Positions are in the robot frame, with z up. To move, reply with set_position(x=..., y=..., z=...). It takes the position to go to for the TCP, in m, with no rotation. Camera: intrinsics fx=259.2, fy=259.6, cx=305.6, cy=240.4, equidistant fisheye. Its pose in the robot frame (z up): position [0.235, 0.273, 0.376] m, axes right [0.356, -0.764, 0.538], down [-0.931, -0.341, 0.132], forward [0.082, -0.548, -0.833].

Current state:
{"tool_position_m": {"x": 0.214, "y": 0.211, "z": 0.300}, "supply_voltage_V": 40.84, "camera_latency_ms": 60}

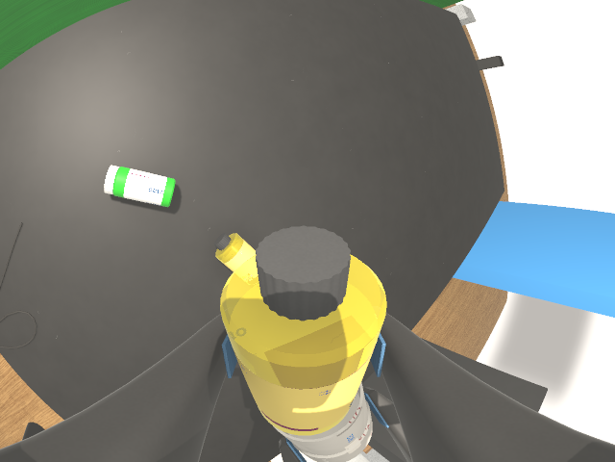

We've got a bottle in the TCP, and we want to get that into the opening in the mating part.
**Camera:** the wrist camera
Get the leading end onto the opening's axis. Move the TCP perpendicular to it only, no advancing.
set_position(x=0.216, y=0.209, z=0.300)

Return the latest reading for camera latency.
60 ms
